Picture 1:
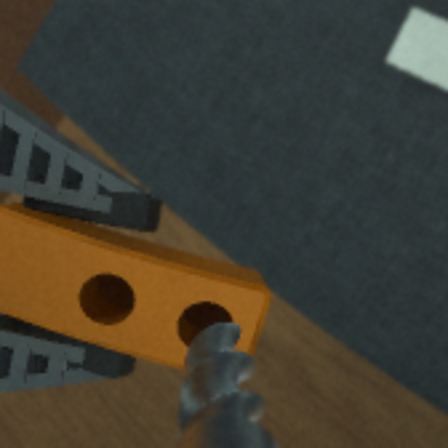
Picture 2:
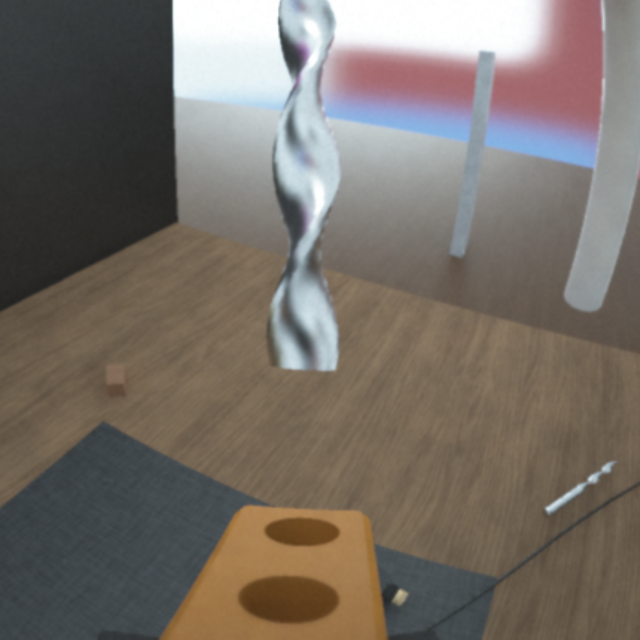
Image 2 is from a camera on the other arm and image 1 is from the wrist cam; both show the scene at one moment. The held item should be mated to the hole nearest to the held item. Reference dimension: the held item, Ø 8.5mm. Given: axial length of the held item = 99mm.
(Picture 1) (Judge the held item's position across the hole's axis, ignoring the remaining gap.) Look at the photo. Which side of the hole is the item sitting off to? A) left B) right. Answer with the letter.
B
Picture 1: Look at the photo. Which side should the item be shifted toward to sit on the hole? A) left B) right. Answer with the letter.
A
